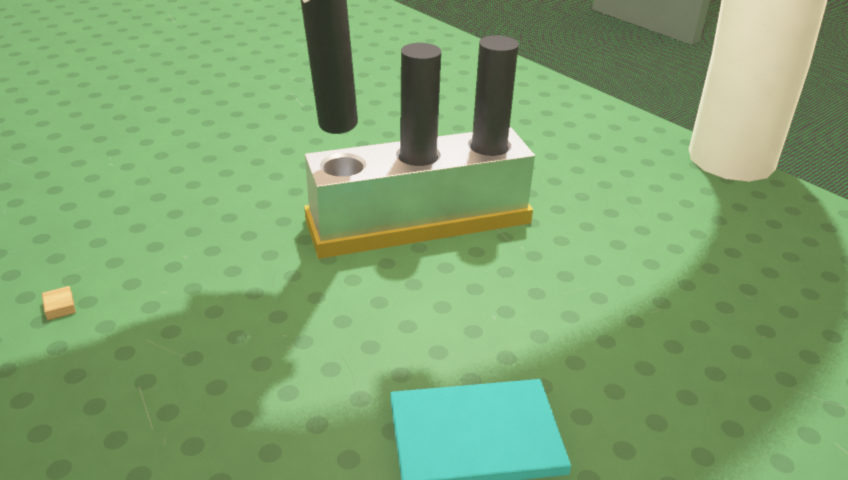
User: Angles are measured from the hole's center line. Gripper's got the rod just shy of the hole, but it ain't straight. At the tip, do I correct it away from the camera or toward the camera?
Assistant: Toward
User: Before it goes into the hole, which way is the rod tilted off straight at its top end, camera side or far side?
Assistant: Camera side
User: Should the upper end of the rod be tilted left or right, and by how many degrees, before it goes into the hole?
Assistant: Right, 3 degrees
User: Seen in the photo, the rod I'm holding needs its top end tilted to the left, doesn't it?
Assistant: No
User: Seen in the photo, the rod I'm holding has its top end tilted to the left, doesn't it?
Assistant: Yes
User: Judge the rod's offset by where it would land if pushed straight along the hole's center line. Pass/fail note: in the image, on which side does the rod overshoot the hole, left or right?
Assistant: Left
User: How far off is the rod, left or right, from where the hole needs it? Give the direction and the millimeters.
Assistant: 2.1 mm left
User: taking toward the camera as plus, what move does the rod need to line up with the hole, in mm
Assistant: -2.4 mm
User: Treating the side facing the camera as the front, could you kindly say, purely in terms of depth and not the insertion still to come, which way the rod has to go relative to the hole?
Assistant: Toward the back
